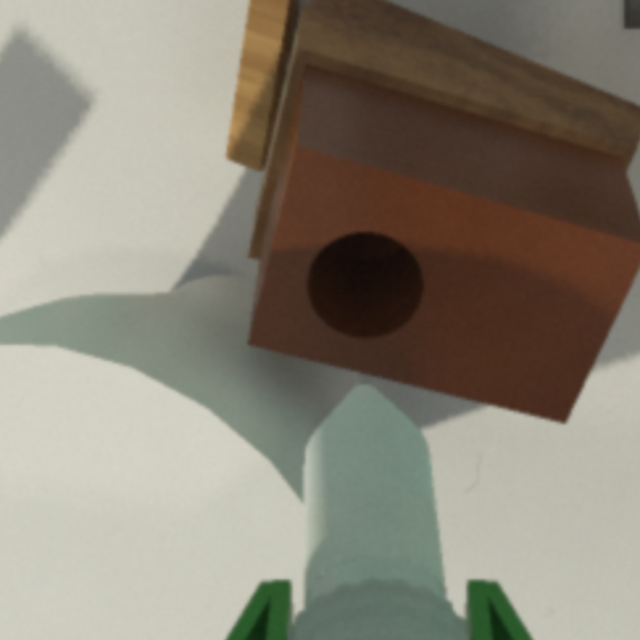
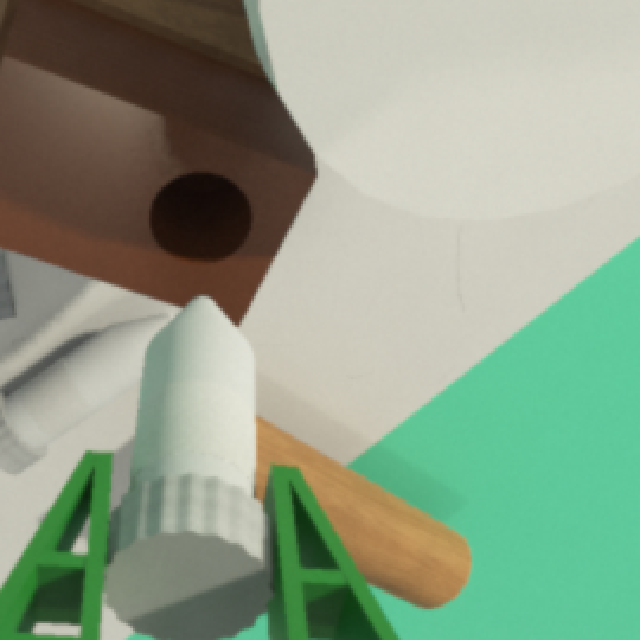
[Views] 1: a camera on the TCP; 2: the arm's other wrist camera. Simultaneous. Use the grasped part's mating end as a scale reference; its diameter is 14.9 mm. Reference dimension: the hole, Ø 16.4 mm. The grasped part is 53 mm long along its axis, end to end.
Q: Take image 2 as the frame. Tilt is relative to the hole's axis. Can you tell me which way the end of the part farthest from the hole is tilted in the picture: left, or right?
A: Left
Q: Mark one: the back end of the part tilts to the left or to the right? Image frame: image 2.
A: left
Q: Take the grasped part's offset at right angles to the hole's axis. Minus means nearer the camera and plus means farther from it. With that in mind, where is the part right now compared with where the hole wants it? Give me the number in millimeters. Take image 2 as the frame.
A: -1.0 mm
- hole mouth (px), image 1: x=365, y=286
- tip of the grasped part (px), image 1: x=364, y=396
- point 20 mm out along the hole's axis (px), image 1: x=364, y=364
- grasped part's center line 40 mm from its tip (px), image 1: x=375, y=614
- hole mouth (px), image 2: x=200, y=219
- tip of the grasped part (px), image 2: x=202, y=307
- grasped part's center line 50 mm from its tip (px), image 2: x=188, y=567
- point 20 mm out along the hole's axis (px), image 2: x=201, y=290
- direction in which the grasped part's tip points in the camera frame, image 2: [0.04, -0.70, 0.71]
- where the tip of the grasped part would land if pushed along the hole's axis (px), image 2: x=200, y=214
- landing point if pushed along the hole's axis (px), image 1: x=365, y=293
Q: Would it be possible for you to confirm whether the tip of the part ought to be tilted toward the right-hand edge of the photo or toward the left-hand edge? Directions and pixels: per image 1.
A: It ought to be tilted toward the right-hand edge.
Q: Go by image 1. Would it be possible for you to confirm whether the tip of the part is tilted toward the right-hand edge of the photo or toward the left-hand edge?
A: It is tilted toward the left-hand edge.
